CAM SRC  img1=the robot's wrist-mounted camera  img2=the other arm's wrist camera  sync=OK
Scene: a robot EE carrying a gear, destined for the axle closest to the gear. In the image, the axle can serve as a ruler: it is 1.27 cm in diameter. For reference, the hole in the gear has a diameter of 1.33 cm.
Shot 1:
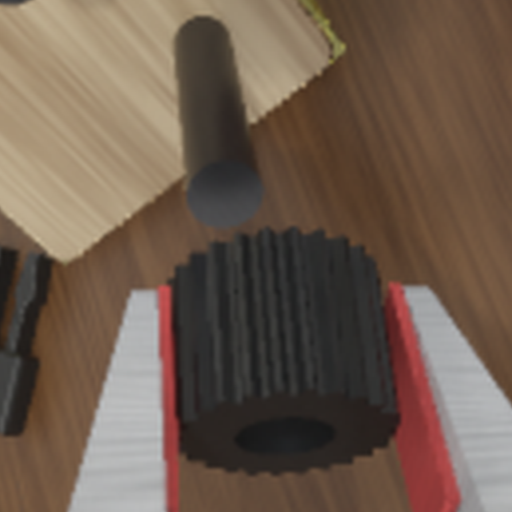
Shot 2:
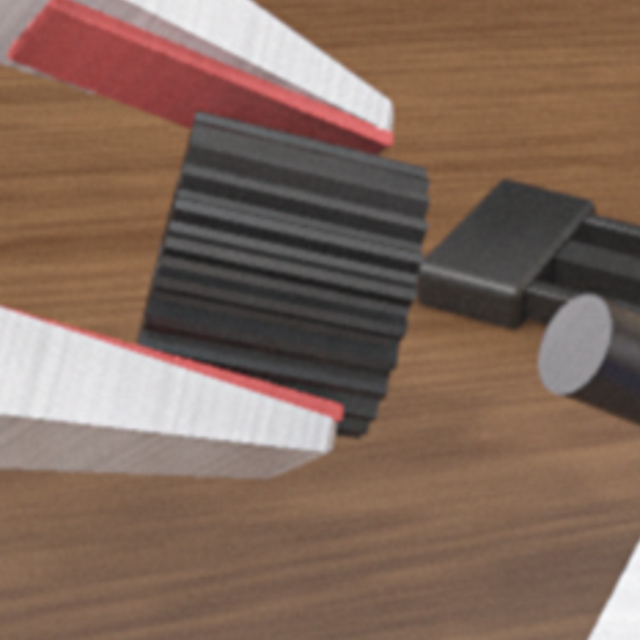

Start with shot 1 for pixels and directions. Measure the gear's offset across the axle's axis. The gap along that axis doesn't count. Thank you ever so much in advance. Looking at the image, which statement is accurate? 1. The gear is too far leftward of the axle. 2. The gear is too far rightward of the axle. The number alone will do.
2
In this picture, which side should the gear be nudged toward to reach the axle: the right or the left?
It should be nudged toward the left.
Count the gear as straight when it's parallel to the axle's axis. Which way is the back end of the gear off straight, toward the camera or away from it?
Away from the camera, by 23°.
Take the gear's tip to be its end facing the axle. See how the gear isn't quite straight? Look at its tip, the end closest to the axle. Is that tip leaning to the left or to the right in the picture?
Right
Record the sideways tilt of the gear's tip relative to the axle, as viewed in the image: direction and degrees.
Right, 4°
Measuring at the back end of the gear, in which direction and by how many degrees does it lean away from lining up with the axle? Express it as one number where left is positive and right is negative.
+4°
